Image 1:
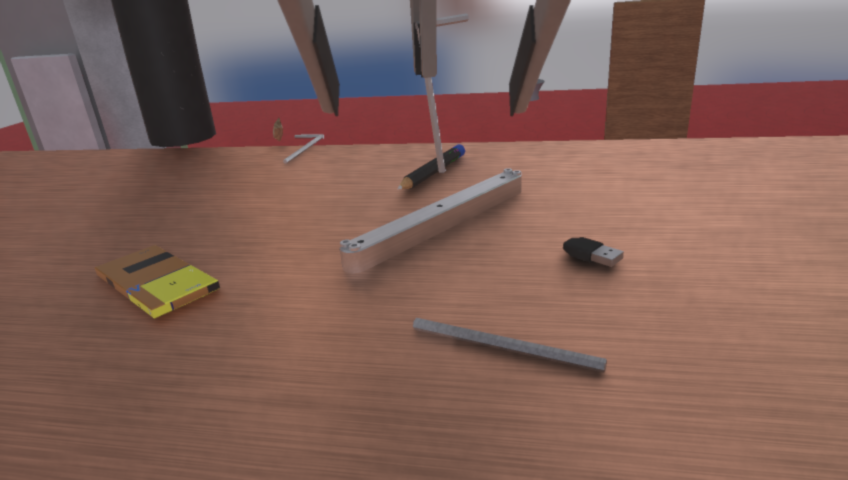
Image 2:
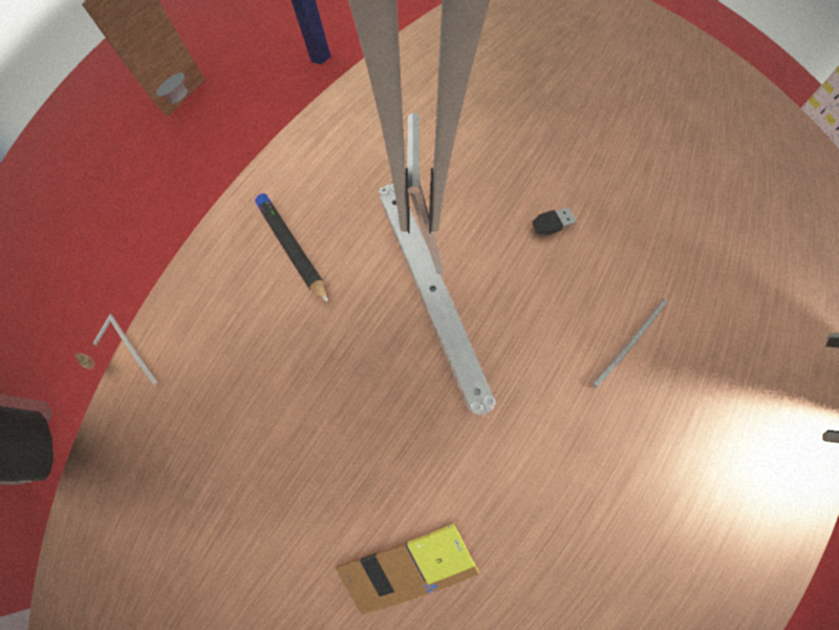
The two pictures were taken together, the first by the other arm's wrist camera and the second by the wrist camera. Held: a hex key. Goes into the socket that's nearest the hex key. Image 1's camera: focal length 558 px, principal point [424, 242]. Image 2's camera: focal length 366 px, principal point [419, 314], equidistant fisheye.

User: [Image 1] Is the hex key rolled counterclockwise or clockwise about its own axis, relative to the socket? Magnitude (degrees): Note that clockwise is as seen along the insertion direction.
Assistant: Unclear from this view: somewhere between 46 degrees clockwise and 11 degrees clockwise. I'd look again from closer, or from another side.
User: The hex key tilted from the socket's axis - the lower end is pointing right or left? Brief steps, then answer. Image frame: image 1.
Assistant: Lower end at [442, 171]
50 mm back along its center line: [429, 85]
If it were straight, that would be at [437, 86]
The difference has a component of 7.9 px left
At about 1.79 px/mm, that's 7.9 / 1.79 = 4.4 mm
Its rear end leans asin(4.4 / 50) = 5° that way, so its lower end points right
=> Right
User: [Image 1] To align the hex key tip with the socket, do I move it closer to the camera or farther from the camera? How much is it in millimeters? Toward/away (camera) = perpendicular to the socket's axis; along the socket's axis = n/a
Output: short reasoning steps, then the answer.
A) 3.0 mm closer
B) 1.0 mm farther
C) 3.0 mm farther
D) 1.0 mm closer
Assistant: Image 1: lower end at [442, 171], socket at [439, 205]
Image 2: lower end at [440, 271], socket at [433, 288]
Let g be the gap along the axis, d the offset away from image 1's camera, and s the offset to the right in image 1
s ≈ 2.7 mm
In image 1 it looks 20.0 mm out along the axis: 0.93 g + 0.37 d = 20.0
In image 2 it looks 3.8 mm across the axis (right is positive): -0.91 d + 0.41 s = 3.8
Solving: g = 22.7 mm, d = -3.0 mm
=> C
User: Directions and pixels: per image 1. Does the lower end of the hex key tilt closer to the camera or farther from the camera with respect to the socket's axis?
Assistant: Closer
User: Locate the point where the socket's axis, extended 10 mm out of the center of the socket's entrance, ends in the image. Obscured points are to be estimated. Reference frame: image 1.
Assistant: [438, 190]
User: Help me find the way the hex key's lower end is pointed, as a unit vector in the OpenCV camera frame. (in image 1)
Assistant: [0.16, 0.92, 0.35]
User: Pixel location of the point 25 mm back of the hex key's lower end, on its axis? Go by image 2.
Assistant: [434, 253]
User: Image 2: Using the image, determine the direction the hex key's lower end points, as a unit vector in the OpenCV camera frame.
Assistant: [0.15, 0.21, 0.97]
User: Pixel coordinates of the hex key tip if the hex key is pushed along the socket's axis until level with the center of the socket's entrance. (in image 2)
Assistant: [439, 286]
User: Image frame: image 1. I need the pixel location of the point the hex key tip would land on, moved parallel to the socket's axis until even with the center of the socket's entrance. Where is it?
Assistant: [444, 207]
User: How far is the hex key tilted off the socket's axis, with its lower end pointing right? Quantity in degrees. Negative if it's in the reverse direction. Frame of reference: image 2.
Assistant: +6
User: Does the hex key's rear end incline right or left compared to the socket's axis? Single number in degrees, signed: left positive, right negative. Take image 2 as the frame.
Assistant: +6
